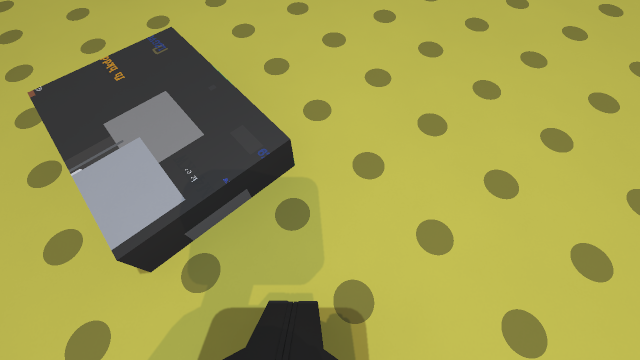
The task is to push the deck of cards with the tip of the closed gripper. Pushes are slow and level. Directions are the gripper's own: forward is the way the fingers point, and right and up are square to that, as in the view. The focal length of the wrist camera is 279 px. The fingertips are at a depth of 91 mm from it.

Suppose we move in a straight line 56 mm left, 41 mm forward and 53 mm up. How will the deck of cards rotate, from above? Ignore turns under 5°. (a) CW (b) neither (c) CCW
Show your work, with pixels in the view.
The push goes from (293, 322) to (178, 152).
In the view, it goes mostly up.
The center of mass is at (162, 129). Projected to the push's height, it's at (167, 135).
The push's line passes through the center of mass.
Pushing up, through the center of mass, slides it with almost no turn.
Answer: b

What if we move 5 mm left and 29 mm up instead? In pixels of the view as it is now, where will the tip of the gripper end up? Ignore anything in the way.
(277, 236)
